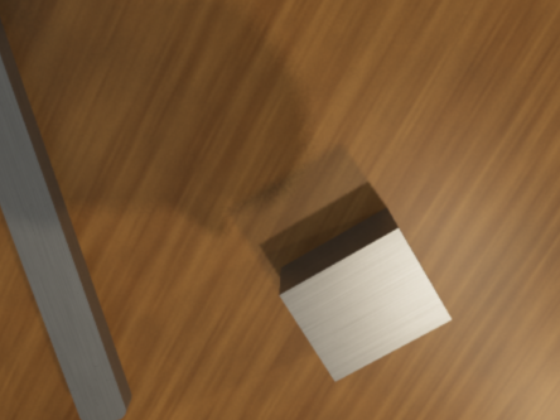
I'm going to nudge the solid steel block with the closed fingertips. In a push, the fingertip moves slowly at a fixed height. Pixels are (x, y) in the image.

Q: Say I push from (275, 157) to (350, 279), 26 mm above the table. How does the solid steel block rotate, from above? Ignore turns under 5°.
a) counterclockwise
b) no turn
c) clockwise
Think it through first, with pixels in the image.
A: In the image, it goes mostly down.
The center of mass is at (361, 292). Projected to the push's height, it's at (364, 301).
The push's line passes through the center of mass.
Pushing down, through the center of mass, slides it with almost no turn.
Answer: b
